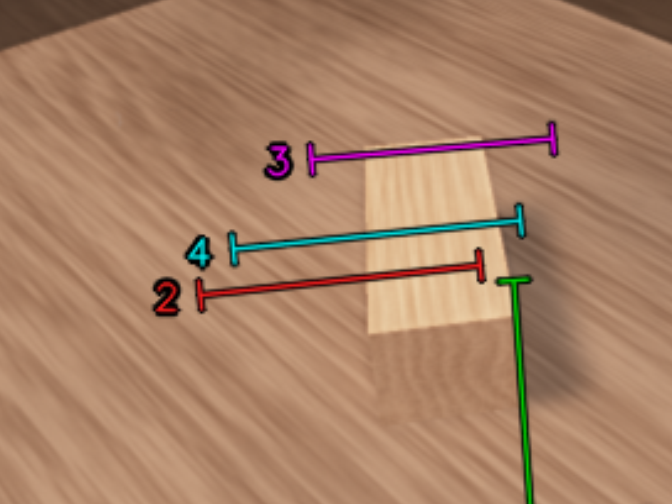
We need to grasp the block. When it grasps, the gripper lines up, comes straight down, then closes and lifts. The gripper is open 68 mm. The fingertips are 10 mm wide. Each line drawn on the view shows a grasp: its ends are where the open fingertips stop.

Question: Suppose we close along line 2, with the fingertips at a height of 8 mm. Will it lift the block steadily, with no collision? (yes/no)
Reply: no
